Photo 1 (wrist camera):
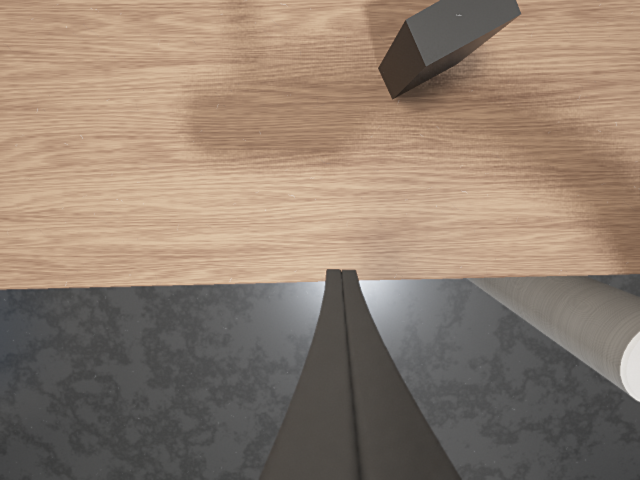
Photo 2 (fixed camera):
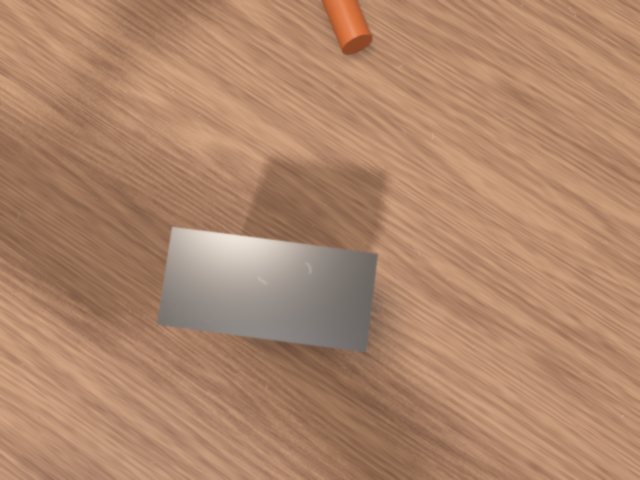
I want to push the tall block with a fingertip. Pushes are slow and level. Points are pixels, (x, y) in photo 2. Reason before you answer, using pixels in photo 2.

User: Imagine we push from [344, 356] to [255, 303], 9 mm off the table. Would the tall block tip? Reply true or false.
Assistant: Center of mass: [282, 284]
The push is 9 mm up, and the edge of the base is 16 mm past the center of mass.
Tipping takes table friction over about 1.8, and most tables have less.
Answer: false
